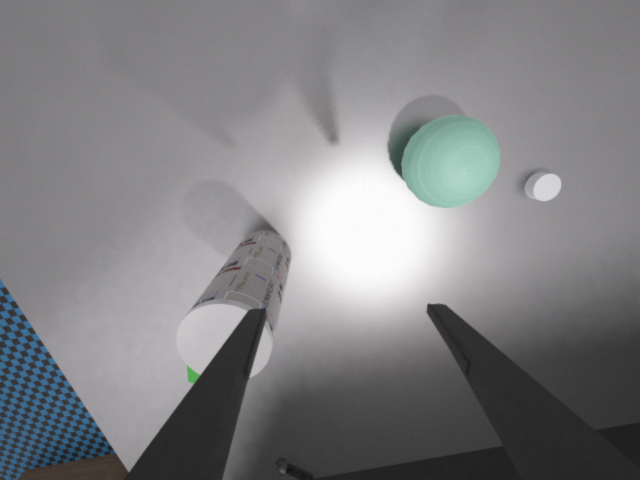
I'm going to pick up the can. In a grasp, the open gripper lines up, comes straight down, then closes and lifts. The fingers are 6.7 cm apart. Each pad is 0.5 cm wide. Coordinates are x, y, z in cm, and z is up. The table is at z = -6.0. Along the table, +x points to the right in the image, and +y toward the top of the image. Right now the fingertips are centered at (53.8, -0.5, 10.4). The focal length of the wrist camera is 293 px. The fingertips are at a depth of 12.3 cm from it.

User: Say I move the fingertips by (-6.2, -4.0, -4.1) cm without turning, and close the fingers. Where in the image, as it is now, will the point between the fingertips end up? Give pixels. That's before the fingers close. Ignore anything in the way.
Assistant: (233, 331)

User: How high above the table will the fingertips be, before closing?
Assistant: 12.3 cm

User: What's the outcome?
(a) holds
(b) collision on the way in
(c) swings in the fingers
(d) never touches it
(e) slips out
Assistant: a
